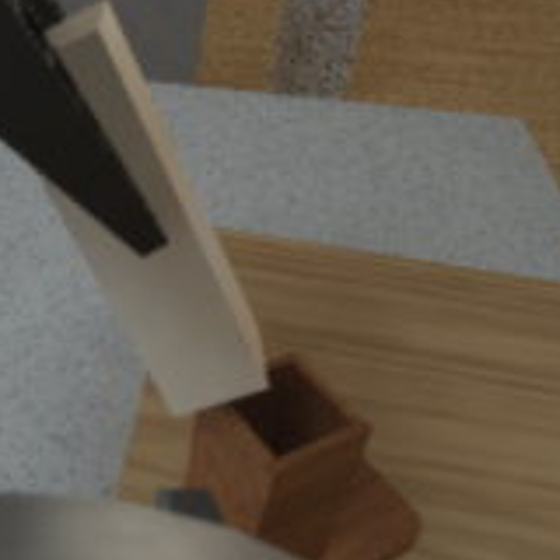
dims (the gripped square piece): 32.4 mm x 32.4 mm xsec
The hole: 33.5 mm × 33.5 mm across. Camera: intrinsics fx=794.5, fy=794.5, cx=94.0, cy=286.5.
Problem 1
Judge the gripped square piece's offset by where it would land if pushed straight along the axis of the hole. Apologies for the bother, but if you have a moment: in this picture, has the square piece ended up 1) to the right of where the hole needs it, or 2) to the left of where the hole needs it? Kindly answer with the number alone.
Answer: 2

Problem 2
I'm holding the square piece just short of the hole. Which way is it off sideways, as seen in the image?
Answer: Left.

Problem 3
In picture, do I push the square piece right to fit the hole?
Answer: Yes

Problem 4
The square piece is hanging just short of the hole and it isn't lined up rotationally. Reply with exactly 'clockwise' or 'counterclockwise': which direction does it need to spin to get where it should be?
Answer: counterclockwise

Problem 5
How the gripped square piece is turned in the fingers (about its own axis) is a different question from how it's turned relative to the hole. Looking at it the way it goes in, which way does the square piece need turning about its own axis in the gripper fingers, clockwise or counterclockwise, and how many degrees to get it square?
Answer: 7° counterclockwise

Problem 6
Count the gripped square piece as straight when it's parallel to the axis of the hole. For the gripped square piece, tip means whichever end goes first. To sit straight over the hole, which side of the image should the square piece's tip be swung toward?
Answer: Left

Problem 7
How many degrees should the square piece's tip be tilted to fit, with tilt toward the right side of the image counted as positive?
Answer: -29°
